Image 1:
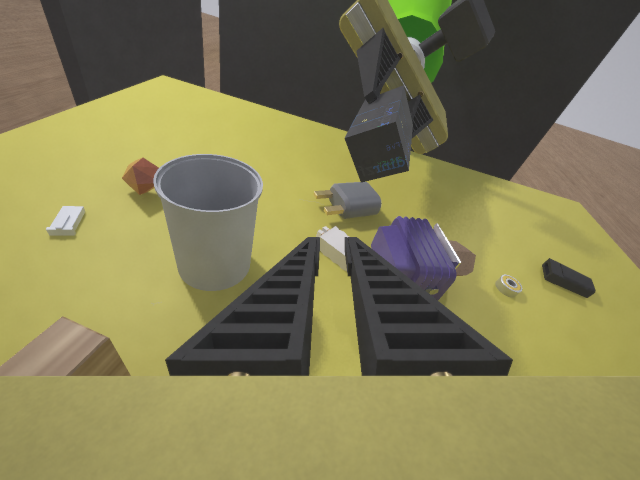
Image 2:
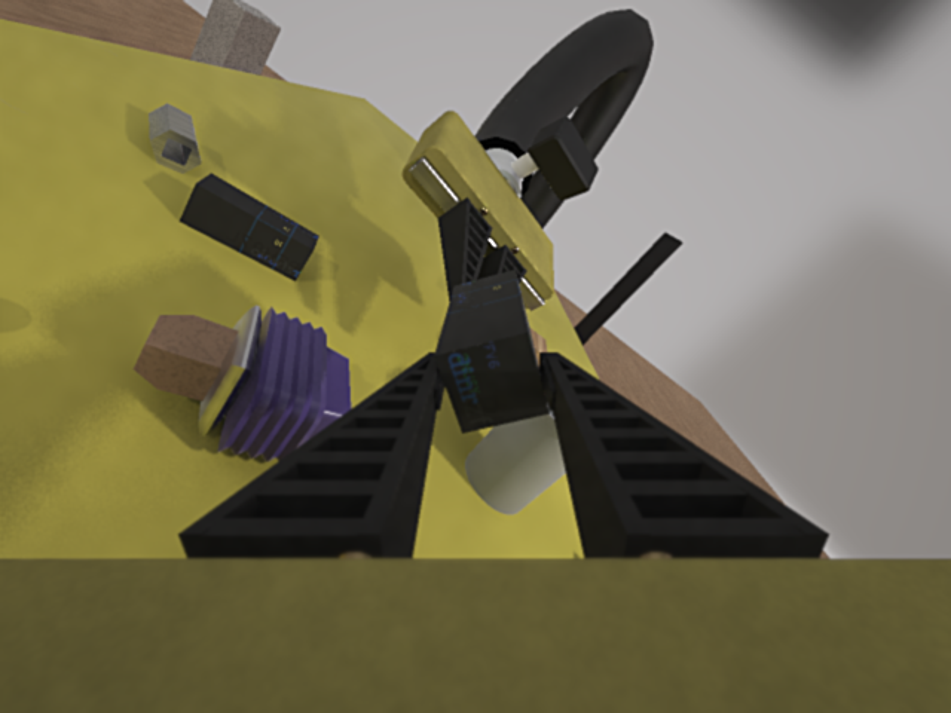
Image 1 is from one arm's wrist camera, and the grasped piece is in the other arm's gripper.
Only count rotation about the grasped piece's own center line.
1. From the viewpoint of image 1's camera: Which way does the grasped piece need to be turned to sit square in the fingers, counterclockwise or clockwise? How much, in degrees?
16° counterclockwise
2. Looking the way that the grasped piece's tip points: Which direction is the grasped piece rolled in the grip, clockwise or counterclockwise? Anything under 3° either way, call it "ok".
Counterclockwise
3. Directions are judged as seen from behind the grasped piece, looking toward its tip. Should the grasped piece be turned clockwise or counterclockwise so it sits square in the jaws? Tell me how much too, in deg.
16° clockwise
